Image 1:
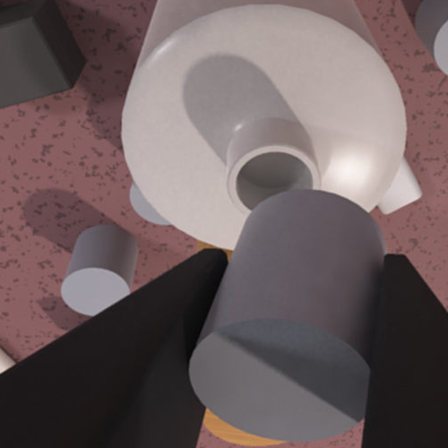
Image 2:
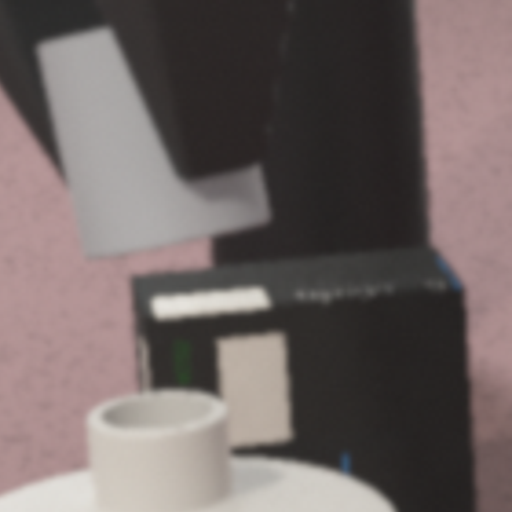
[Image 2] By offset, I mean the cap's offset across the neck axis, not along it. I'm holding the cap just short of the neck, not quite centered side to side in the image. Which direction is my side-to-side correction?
Leftward.

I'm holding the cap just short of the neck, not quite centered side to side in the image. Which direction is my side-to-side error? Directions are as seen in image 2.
Rightward.

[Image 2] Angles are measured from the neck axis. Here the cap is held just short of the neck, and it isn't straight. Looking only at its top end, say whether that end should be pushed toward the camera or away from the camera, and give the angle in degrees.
Toward the camera, 12.2°

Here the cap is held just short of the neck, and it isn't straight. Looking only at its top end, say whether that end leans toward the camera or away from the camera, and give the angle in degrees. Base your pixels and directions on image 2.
Away from the camera, 12.2°

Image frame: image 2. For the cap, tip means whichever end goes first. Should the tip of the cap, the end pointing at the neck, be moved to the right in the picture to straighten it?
No

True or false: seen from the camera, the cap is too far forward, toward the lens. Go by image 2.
True

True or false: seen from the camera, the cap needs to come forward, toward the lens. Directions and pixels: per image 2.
False

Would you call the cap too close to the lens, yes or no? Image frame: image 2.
Yes
